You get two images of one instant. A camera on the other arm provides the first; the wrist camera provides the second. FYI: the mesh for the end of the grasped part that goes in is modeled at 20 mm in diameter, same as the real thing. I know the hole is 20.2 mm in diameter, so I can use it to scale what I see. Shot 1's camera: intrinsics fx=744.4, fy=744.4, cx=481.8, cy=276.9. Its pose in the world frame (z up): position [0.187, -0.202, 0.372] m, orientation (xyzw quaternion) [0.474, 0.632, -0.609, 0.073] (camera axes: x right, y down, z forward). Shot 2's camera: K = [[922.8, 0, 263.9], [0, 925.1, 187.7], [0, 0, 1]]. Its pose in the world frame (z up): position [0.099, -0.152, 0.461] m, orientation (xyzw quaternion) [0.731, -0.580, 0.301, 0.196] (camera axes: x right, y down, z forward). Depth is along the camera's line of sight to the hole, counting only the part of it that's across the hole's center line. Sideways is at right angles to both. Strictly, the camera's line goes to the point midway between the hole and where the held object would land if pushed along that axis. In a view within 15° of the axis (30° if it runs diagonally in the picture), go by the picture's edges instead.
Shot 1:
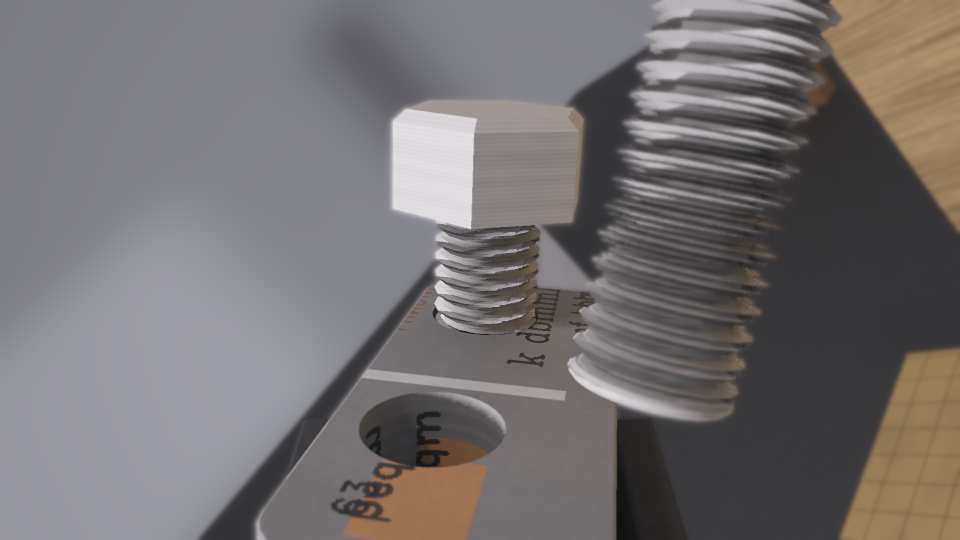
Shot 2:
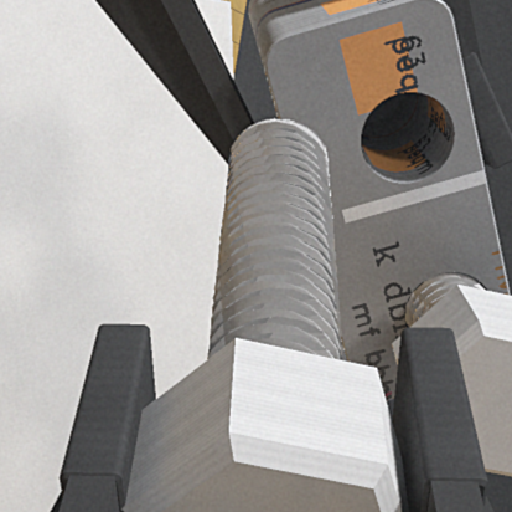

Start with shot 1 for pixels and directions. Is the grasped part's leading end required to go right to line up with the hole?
No
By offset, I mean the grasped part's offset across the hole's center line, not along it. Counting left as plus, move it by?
27 mm
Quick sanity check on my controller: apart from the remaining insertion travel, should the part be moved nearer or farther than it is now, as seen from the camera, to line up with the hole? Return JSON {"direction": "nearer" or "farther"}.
{"direction": "farther"}
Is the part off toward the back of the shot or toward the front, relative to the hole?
Toward the front
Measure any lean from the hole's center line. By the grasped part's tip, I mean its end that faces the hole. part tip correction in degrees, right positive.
8.9
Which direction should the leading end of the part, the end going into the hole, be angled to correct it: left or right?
right
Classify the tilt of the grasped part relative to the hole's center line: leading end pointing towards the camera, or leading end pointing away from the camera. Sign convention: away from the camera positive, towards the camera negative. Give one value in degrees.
-10.6
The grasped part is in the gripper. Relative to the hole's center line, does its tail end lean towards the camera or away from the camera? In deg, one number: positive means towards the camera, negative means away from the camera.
-10.6
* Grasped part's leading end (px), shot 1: (647, 390)
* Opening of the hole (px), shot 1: (432, 426)
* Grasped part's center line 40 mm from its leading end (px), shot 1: (734, 44)
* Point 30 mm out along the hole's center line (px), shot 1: (435, 214)
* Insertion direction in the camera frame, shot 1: [-0.03, 0.95, 0.32]
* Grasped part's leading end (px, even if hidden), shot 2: (278, 160)
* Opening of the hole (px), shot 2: (407, 138)
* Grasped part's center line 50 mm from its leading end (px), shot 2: (275, 328)
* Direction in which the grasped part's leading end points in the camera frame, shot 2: [0.02, -0.53, 0.85]
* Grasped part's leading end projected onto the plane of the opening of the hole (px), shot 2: (273, 142)
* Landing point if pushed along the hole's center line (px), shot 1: (636, 482)
